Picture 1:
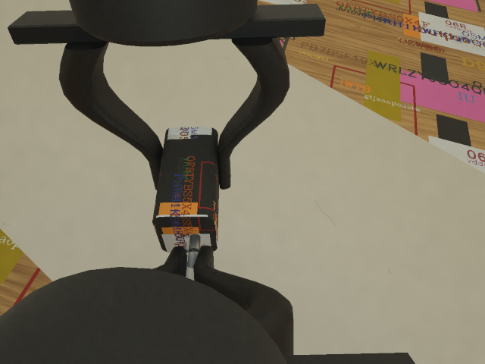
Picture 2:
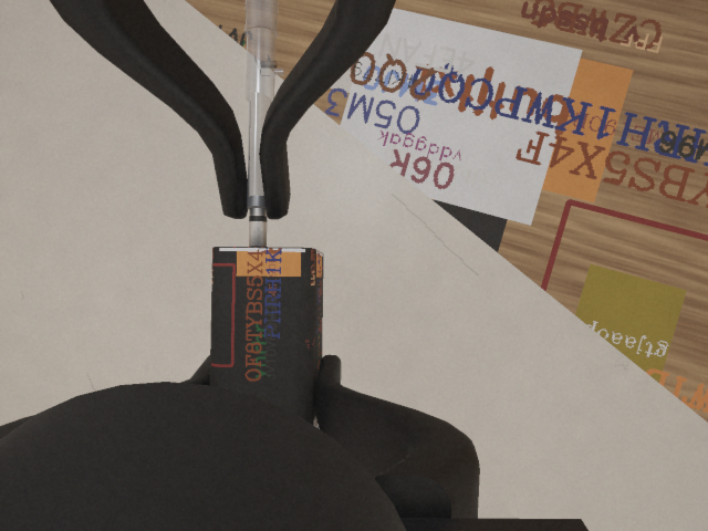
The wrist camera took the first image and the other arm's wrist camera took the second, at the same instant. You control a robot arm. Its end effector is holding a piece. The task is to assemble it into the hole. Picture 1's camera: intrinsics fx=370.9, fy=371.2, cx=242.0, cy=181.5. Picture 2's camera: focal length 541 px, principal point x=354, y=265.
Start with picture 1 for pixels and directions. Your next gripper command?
Shift the piece 0.0043 m left and 0.0009 m away from the camera. Then slide it straight in.
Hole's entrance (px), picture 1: x=184, y=235
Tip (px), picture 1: x=195, y=236
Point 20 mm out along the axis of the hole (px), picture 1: x=179, y=284
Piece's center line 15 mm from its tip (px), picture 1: x=192, y=272
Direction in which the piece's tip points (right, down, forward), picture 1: [-0.02, -0.80, 0.60]
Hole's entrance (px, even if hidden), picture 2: x=275, y=250
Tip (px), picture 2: x=257, y=246
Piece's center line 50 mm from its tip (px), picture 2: x=261, y=44
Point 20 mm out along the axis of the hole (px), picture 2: x=277, y=168
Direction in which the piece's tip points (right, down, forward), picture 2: [-0.01, 1.00, -0.02]
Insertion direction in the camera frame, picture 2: [-0.01, 1.00, -0.02]
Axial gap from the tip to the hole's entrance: 0.0007 m
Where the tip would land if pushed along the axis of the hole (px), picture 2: x=257, y=249
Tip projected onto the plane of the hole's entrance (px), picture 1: x=195, y=234
